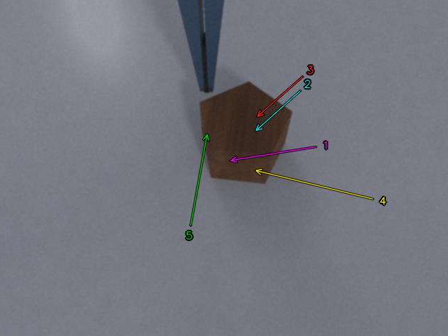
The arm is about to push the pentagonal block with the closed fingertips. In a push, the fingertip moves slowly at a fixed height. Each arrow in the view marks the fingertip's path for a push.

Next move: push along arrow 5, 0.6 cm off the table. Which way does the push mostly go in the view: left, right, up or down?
up

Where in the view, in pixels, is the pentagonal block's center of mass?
(242, 135)

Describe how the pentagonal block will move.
It slides, and turns clockwise by about 45° (seen from above).
